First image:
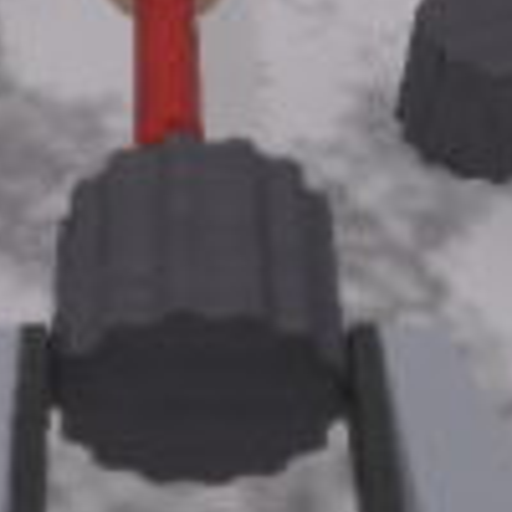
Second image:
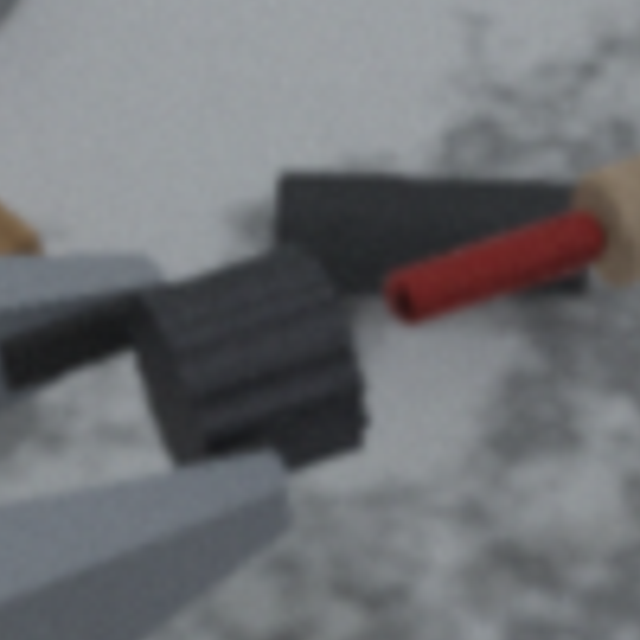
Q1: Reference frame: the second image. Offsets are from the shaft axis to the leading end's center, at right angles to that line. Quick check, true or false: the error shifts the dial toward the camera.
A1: True

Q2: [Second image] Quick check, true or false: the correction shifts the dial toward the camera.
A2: False

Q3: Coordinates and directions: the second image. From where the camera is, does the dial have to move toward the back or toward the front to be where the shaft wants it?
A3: back

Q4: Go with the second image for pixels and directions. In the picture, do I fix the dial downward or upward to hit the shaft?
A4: Fix it upward in the picture.

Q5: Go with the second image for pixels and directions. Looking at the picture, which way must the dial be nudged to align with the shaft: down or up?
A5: Up
